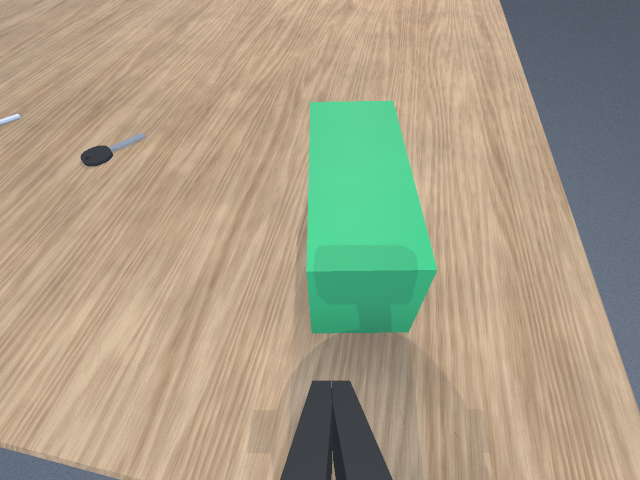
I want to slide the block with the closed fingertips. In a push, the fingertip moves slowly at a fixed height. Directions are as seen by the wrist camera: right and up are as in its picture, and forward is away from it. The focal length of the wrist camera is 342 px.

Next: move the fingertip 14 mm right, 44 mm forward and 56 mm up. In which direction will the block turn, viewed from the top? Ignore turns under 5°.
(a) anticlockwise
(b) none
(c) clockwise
b

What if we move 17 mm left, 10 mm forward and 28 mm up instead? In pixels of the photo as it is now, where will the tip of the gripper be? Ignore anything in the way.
(287, 324)

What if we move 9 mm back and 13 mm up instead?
(332, 380)

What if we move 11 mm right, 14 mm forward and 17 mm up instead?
(357, 348)
